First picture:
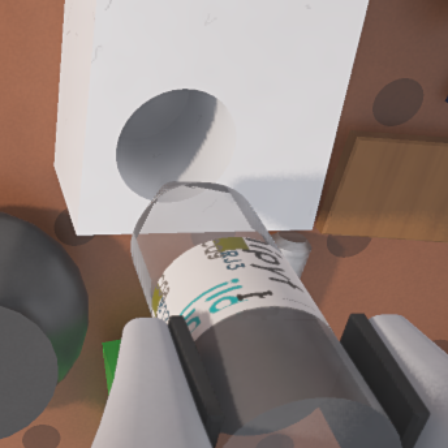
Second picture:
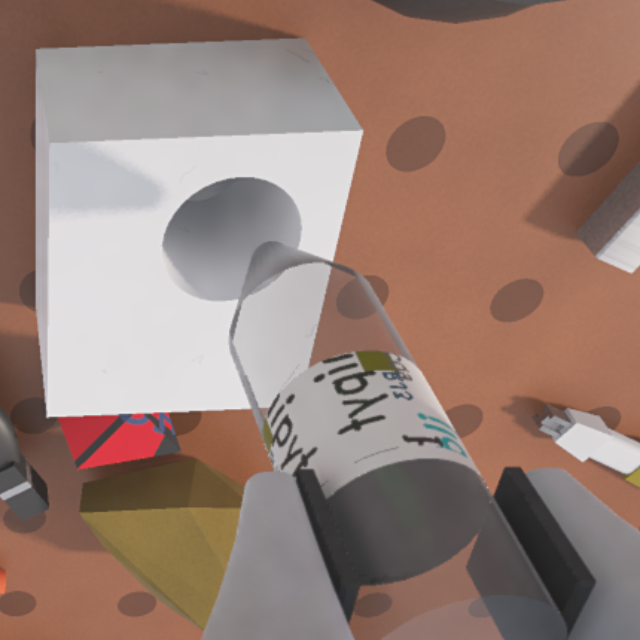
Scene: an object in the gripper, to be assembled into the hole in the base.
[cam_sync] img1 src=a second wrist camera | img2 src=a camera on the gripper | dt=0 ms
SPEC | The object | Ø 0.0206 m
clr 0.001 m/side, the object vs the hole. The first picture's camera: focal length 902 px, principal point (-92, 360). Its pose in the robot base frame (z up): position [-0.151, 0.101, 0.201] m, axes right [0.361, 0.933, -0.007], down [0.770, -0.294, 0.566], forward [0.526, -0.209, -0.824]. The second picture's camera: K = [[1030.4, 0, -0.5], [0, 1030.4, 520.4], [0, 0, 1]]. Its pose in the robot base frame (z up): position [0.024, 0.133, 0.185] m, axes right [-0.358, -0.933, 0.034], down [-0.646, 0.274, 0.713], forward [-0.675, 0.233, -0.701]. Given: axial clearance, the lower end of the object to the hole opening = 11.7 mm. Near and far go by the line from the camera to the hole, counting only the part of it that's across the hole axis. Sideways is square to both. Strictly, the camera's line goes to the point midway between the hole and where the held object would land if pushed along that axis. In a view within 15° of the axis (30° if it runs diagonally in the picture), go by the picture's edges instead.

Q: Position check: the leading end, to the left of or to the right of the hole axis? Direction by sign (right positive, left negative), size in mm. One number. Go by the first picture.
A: -4.8
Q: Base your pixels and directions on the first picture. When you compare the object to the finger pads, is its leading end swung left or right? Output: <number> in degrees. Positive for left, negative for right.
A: -3
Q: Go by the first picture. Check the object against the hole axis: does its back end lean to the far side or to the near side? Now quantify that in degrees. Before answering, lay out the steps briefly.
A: Leading end at (171, 194)
50 mm back along its center line: (244, 344)
If it were straight, that would be at (256, 345)
The difference has a component of 7.1 px to the near side
At about 5.79 px/mm, that's 7.1 / 5.79 = 1.2 mm
Its back end leans asin(1.2 / 50) = 1° that way, so its leading end points to the far side
Final answer: near side, 1°
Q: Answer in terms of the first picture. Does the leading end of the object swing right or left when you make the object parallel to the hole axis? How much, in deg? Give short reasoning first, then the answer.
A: Leading end at (171, 194)
50 mm back along its center line: (244, 344)
If it were straight, that would be at (256, 345)
The difference has a component of 10.2 px left
At about 7.7 px/mm, that's 10.2 / 7.7 = 1.3 mm
Its back end leans asin(1.3 / 50) = 1° that way, so its leading end points right
Final answer: left, 1°
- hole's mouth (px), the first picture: (175, 147)
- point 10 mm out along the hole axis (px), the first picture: (188, 168)
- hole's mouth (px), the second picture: (231, 242)
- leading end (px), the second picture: (268, 256)
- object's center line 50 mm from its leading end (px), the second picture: (375, 482)
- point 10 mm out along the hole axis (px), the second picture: (243, 275)
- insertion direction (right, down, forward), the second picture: [-0.03, -0.71, 0.70]
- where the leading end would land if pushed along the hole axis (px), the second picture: (252, 217)
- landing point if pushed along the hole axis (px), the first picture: (157, 169)
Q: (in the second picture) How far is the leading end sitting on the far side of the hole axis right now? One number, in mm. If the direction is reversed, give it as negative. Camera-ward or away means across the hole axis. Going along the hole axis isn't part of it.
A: -2.6
